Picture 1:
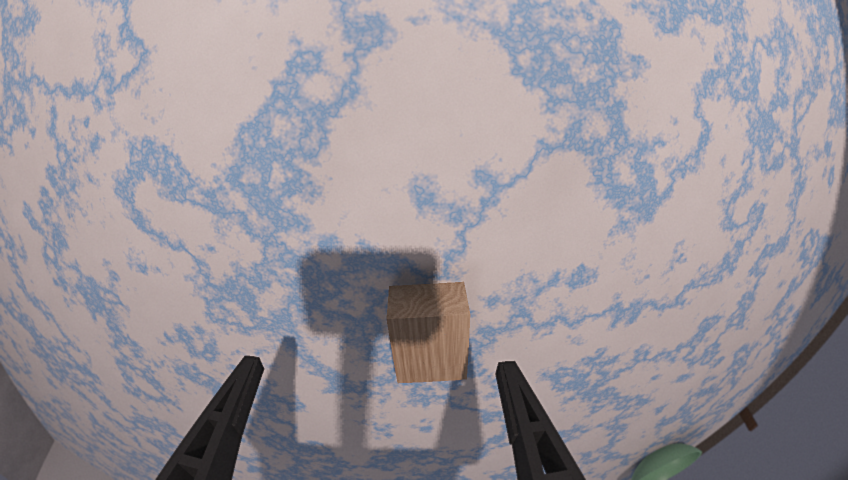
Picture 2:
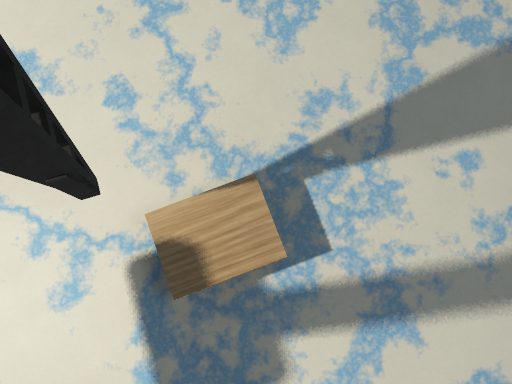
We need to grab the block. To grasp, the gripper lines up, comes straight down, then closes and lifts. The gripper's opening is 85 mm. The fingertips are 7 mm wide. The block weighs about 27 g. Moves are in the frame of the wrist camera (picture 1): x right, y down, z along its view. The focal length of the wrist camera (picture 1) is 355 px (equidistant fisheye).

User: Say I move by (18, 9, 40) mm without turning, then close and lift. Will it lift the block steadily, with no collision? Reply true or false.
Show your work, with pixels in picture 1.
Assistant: Open fingertips: (334, 357) and (515, 355)
Their height above the table: 34 mm
Way in: clear.
Between the pads: nothing. They close 10 mm short of it.
Answer: false

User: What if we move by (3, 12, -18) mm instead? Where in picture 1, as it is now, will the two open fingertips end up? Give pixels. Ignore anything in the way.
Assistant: (252, 412) and (513, 419)

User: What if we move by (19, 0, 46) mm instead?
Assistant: (339, 334) and (515, 333)

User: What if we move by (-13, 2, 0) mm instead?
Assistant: (234, 363) and (461, 373)
